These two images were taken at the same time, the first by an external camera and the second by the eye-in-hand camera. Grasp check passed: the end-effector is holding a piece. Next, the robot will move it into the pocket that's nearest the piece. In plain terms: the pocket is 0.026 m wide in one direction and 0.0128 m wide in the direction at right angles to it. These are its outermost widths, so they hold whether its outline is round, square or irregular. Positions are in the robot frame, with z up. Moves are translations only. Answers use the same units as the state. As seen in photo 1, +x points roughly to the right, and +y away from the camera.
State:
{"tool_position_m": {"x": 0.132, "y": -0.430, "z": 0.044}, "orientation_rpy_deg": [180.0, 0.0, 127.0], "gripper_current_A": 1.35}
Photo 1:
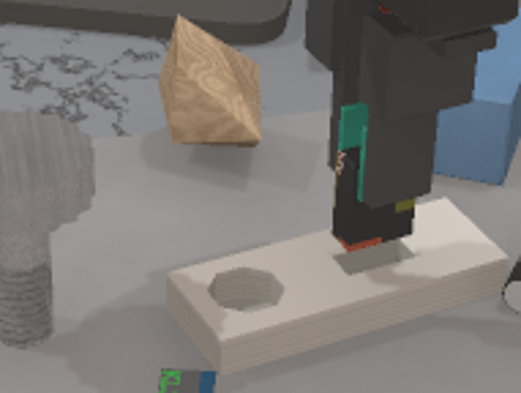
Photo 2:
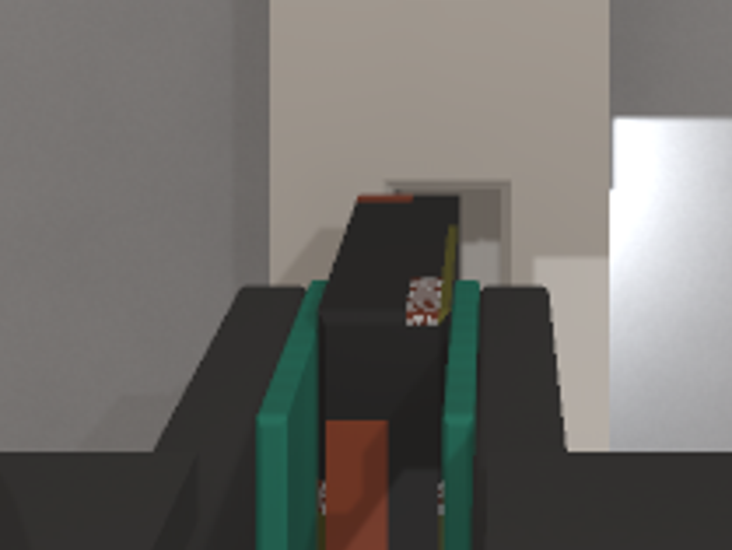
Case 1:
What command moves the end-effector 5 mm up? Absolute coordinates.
{"x": 0.132, "y": -0.430, "z": 0.049}
